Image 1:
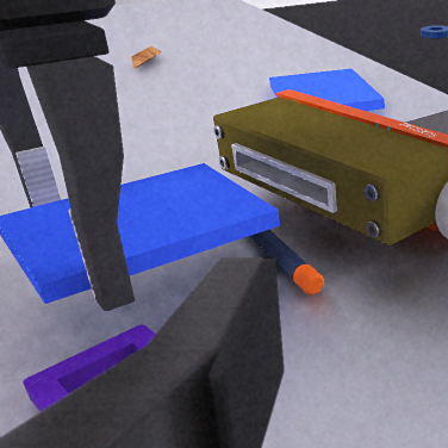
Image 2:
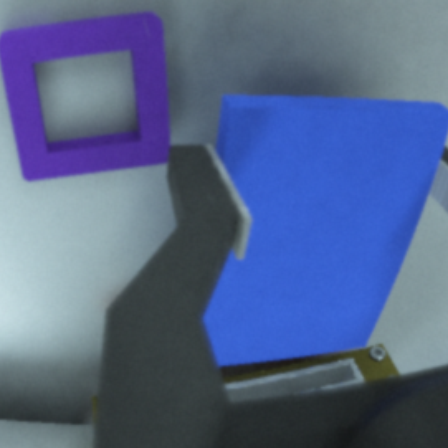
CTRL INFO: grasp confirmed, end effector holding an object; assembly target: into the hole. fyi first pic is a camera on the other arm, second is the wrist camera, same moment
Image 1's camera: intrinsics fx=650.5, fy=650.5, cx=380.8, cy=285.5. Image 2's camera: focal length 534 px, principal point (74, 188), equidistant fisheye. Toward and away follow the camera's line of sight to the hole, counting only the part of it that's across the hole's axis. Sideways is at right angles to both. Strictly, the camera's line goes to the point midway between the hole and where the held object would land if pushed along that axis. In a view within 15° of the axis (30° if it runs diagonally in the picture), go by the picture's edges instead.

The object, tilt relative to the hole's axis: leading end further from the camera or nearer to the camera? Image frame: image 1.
nearer
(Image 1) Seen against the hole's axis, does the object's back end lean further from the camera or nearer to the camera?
further
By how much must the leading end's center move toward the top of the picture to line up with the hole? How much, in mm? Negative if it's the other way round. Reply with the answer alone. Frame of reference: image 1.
+0.2
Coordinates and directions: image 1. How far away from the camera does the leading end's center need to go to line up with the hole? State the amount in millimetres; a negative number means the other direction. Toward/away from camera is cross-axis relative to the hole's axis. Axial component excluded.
+0.1
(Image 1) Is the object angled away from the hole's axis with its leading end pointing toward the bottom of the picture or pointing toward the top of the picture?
down
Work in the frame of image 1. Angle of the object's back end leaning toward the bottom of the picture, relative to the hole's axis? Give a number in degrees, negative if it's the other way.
-4
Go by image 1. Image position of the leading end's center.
(239, 192)
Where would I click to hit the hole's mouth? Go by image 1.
(278, 176)
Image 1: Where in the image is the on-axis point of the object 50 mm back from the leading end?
(105, 231)
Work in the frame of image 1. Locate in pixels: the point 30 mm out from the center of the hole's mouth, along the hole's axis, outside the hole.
(212, 201)
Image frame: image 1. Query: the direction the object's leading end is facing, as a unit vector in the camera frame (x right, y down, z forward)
[0.78, -0.34, 0.52]
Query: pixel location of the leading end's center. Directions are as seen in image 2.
(279, 351)
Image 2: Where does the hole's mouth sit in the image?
(271, 389)
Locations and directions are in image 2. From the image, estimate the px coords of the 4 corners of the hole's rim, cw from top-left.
(181, 397), (349, 363), (356, 378), (184, 413)
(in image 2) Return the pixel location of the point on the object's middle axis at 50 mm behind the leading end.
(324, 210)
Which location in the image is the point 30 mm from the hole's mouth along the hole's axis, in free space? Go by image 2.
(285, 324)
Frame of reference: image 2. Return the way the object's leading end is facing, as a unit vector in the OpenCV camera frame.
[0.01, 0.85, 0.52]
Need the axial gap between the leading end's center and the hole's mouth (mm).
18.4 mm
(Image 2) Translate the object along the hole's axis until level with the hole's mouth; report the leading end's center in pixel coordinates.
(271, 389)
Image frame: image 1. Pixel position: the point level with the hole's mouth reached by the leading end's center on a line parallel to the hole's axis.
(278, 177)
